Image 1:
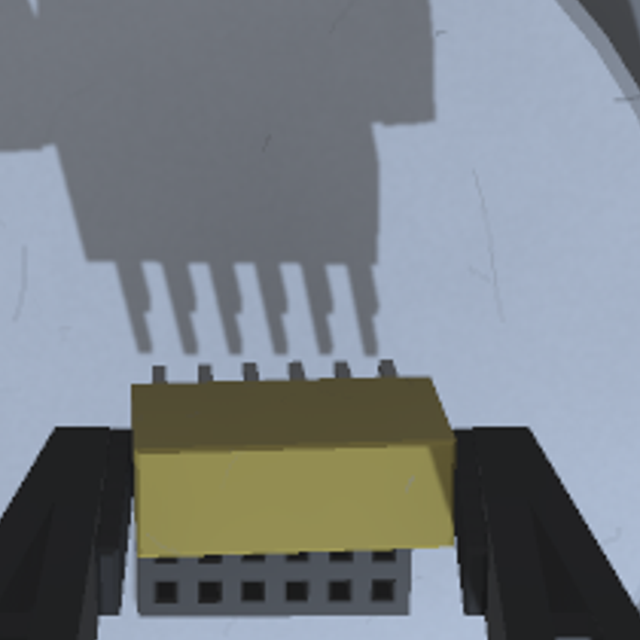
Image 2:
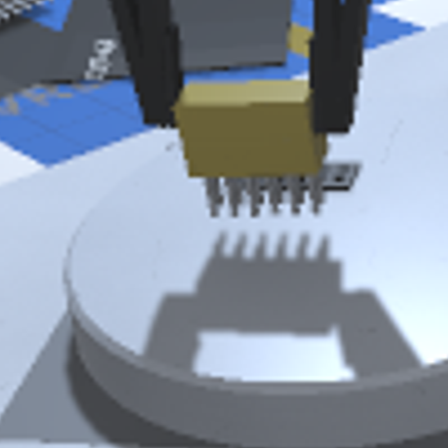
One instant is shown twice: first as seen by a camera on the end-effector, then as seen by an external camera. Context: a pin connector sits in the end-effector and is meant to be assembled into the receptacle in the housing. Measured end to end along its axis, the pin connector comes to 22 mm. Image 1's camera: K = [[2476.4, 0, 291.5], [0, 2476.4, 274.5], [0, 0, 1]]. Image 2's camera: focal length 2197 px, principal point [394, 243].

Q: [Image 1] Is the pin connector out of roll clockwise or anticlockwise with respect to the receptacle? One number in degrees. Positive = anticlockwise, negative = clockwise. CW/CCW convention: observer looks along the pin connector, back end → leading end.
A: 1

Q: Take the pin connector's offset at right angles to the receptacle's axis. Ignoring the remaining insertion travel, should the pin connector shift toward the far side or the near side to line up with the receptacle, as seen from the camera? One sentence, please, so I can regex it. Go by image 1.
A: It should shift toward the far side.

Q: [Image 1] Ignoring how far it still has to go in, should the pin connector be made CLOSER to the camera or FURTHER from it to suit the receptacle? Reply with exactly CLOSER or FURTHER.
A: FURTHER
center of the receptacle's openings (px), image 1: [275, 571]
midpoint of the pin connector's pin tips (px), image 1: [272, 390]
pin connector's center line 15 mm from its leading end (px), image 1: [287, 461]
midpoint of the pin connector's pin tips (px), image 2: [268, 208]
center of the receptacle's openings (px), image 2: [292, 173]
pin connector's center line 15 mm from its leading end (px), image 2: [252, 131]
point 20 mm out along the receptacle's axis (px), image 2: [276, 70]
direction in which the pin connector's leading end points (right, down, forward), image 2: [0.14, 0.84, 0.53]
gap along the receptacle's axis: 2.7 mm
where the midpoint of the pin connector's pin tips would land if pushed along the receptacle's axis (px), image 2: [270, 222]
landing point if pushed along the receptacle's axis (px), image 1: [270, 377]

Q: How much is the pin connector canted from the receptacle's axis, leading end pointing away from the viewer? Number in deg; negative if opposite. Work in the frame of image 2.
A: 1

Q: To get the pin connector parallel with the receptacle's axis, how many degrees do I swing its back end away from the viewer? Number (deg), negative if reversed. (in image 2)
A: 1

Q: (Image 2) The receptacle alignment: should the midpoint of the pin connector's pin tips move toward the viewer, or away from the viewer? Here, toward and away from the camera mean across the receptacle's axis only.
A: away
